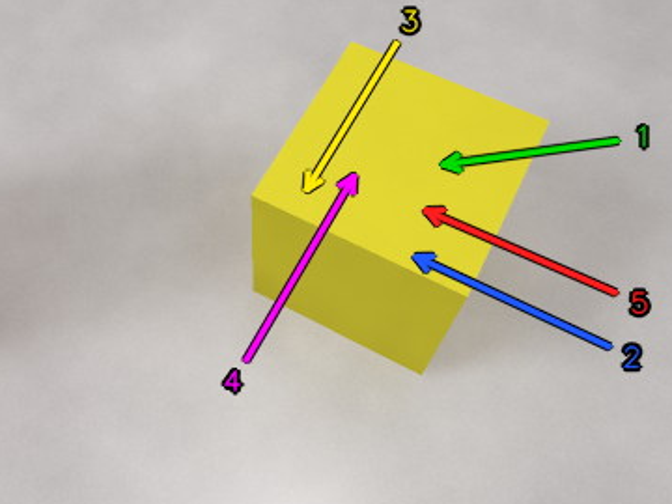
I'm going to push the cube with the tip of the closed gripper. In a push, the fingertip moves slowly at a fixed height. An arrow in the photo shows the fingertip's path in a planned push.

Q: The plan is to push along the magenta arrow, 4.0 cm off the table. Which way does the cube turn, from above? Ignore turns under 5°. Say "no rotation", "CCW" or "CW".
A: CW
